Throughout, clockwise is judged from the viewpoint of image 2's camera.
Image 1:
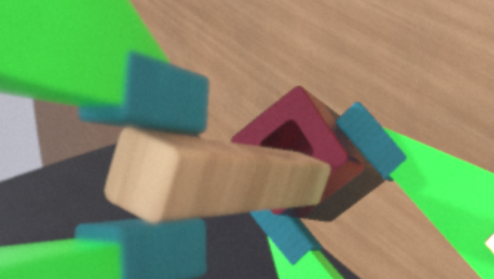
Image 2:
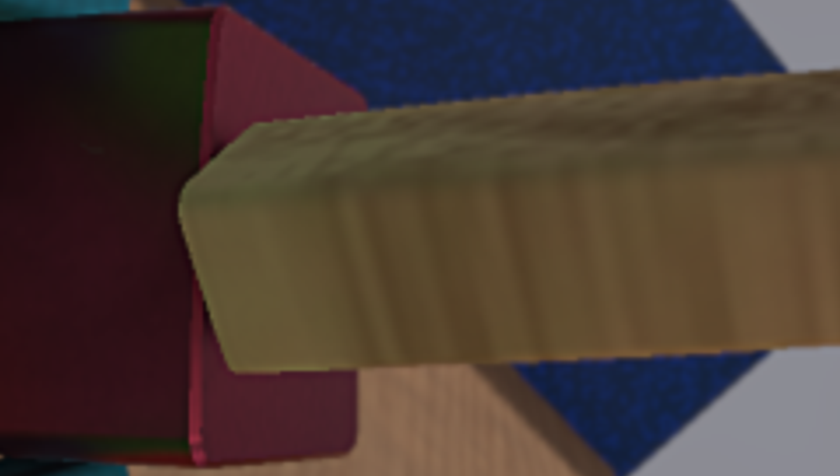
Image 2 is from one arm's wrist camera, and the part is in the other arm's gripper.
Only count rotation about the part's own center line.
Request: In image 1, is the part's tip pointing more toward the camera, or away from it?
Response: Away
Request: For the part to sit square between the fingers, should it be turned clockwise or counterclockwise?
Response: Counterclockwise
